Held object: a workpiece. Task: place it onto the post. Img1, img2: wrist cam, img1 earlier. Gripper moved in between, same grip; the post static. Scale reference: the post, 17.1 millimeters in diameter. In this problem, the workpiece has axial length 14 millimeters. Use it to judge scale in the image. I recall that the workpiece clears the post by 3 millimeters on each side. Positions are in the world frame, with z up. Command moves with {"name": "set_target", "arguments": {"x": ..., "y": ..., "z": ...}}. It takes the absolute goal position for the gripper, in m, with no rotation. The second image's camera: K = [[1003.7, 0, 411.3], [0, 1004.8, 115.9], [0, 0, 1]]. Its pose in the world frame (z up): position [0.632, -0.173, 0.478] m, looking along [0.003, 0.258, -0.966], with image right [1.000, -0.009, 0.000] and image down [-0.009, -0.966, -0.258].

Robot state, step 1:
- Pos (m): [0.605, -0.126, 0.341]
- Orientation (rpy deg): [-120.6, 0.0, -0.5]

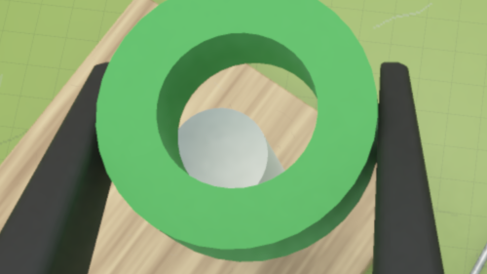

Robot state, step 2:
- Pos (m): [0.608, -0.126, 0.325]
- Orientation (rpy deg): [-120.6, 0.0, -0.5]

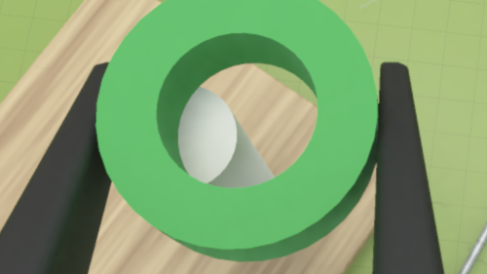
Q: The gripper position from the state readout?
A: [0.608, -0.126, 0.325]
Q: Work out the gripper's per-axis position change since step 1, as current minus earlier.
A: [0.003, 0.000, -0.016]
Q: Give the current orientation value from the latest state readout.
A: [-120.6, 0.0, -0.5]
